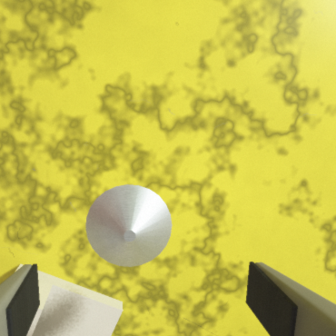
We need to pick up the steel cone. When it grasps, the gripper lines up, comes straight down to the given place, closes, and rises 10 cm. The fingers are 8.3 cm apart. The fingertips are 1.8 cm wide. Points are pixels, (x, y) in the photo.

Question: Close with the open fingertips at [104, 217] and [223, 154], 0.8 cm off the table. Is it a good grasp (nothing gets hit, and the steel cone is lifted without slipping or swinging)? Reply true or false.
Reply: false
